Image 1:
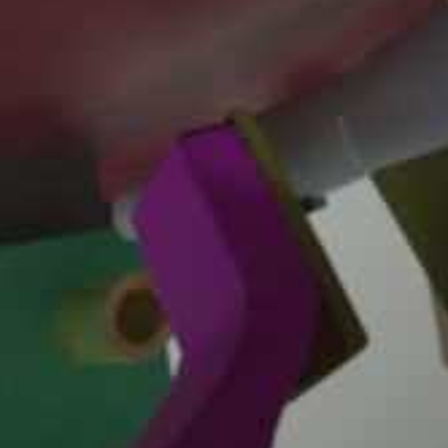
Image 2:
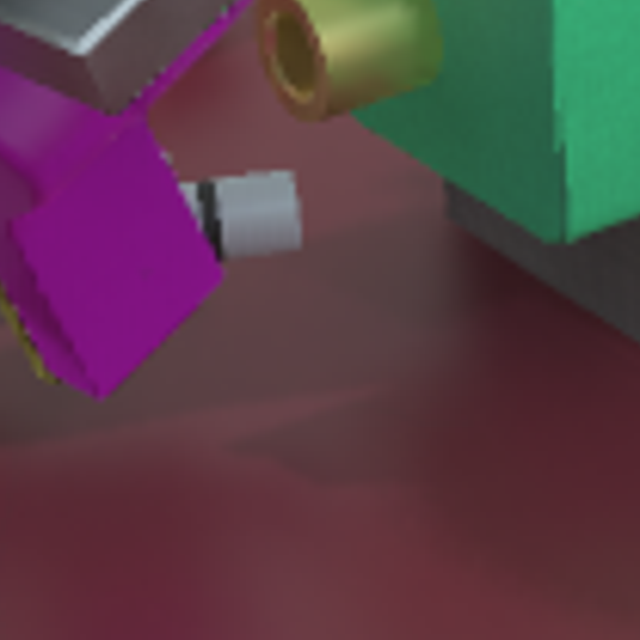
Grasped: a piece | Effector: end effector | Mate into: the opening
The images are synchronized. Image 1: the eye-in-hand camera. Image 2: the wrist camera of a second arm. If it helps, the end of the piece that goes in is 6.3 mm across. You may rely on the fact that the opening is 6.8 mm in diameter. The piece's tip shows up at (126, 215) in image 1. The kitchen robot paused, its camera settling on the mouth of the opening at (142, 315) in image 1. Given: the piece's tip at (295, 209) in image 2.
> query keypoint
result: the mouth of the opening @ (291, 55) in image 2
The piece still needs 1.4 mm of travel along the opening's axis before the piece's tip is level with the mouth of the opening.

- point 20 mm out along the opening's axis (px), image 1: (264, 288)
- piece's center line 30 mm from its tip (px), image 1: (369, 116)
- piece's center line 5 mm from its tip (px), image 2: (232, 218)
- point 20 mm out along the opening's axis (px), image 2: (65, 127)
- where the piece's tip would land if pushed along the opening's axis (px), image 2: (310, 204)
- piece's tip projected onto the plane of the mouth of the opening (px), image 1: (119, 218)
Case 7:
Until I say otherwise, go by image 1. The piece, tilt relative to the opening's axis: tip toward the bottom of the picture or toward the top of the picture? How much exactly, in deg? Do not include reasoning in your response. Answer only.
down, 1°
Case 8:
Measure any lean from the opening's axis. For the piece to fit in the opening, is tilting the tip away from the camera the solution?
Yes
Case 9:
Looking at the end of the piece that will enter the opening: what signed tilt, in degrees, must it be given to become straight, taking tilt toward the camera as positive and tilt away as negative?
-24°
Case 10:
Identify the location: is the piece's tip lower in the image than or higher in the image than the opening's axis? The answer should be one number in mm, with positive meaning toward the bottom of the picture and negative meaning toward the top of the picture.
-12.5
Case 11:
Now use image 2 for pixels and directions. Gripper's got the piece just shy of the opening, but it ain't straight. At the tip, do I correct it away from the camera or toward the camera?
Away
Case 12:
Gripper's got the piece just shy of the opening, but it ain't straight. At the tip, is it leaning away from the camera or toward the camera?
Toward
